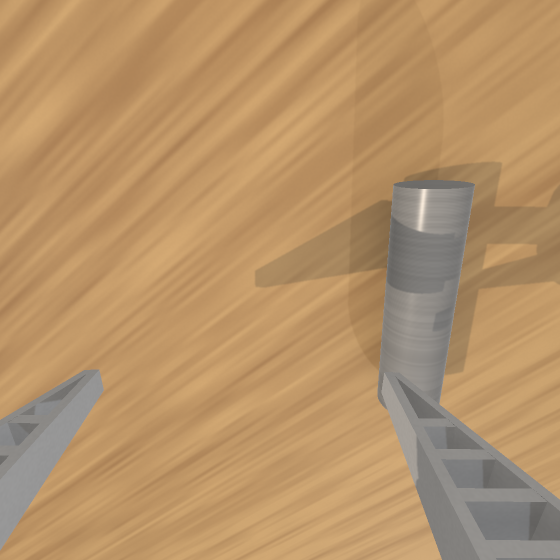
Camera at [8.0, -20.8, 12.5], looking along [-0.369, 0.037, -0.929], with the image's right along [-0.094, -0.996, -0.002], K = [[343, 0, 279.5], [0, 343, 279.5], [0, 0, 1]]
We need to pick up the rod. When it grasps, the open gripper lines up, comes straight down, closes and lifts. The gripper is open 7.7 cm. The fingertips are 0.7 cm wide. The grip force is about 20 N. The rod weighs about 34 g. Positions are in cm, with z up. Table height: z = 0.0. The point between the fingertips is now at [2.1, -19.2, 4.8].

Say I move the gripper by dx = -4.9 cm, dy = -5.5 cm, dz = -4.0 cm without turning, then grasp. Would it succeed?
No

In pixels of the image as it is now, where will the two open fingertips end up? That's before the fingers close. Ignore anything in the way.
[304, 405] and [484, 406]
